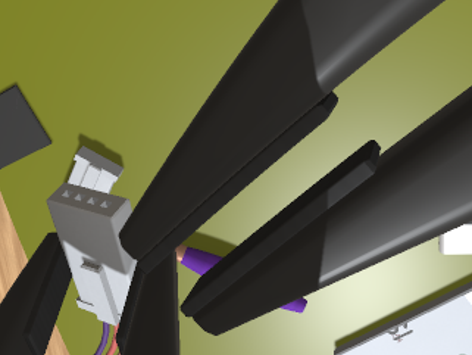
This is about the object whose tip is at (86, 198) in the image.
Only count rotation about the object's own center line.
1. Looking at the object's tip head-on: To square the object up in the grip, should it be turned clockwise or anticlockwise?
anticlockwise

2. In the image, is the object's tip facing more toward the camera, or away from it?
toward
